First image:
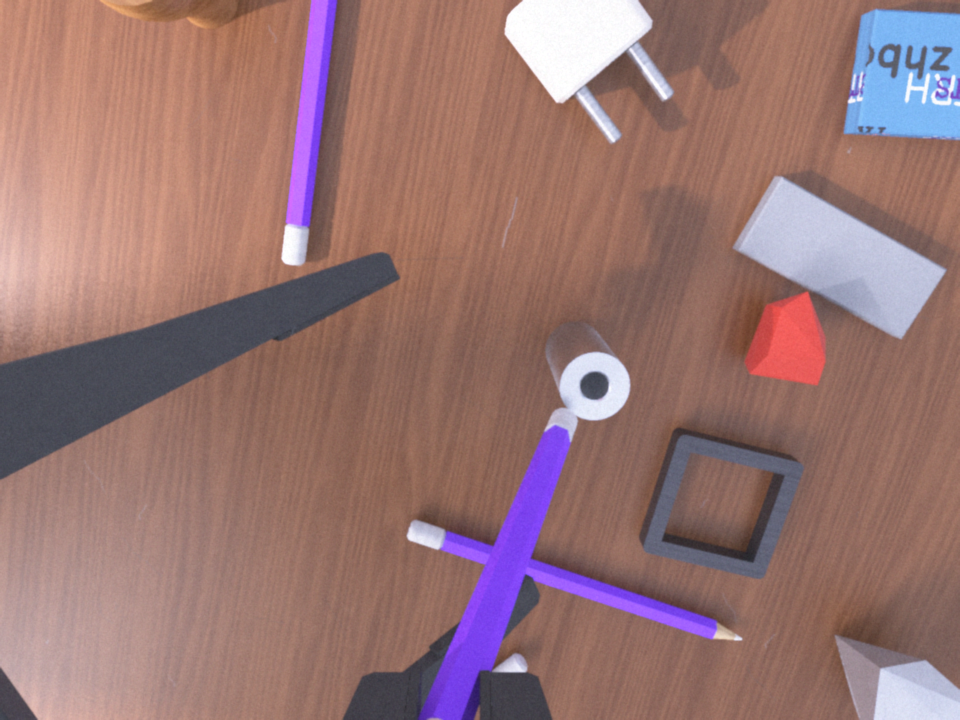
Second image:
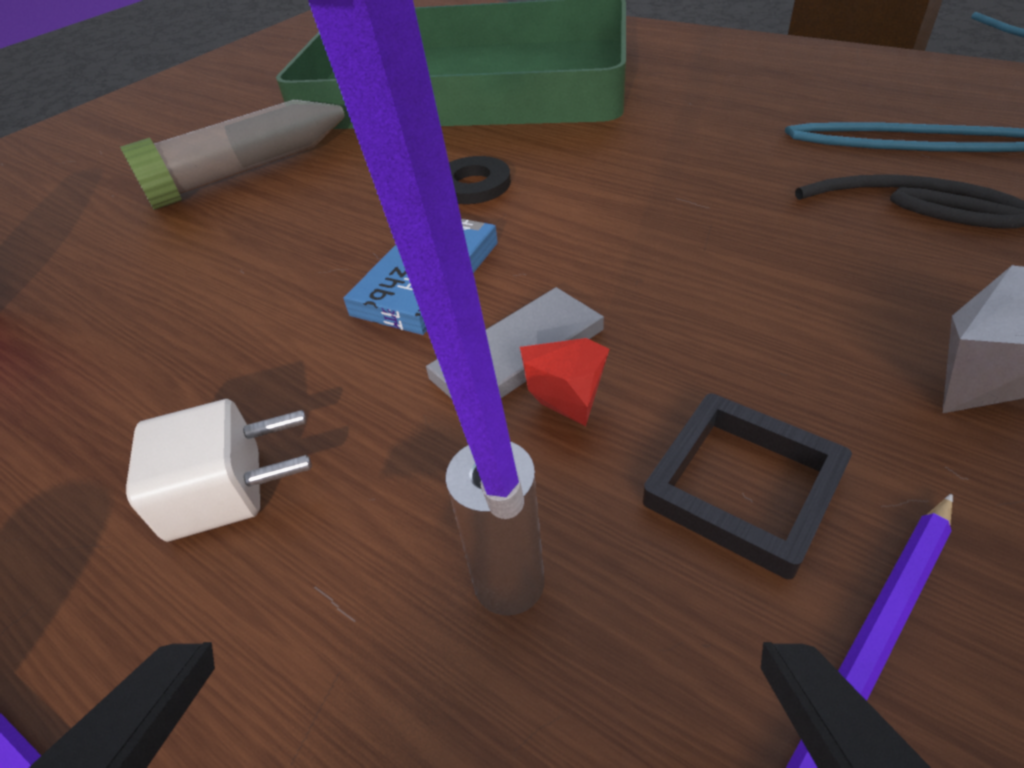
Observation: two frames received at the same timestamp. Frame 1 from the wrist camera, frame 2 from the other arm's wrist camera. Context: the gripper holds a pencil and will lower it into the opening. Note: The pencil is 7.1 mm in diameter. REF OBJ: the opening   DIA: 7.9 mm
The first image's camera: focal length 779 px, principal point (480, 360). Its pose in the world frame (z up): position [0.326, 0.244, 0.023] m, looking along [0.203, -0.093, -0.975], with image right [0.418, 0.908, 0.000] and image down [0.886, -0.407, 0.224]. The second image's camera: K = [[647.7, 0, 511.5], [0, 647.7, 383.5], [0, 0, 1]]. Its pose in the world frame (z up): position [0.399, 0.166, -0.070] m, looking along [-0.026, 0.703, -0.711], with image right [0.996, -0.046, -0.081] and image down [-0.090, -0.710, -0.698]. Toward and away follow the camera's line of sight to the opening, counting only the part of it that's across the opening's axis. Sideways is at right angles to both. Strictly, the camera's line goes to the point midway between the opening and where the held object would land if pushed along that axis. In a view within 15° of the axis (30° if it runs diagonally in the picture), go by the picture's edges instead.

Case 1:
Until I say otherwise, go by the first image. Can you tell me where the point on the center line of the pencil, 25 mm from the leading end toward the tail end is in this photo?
(549, 458)
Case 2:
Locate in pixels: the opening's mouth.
(594, 386)
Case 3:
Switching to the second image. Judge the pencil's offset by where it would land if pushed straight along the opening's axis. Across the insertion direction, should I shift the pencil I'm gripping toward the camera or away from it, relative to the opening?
I should shift it away from the camera.
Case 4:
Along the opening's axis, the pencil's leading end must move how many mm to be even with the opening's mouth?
5 mm
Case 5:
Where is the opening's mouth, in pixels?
(490, 473)
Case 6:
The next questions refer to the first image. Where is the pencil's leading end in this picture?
(564, 419)
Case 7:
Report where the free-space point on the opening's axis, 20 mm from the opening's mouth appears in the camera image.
(606, 407)
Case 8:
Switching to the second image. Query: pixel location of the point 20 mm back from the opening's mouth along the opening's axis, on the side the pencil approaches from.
(479, 410)
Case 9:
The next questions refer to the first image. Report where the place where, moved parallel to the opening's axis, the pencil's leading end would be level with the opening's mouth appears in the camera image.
(562, 414)
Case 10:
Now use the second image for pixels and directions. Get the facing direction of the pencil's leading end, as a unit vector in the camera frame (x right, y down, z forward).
[0.09, 0.49, 0.87]
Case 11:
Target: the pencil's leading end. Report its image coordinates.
(506, 502)
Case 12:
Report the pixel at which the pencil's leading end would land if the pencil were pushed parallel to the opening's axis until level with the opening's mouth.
(508, 515)
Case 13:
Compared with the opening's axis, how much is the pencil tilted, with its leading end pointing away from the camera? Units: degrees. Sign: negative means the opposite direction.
15.0
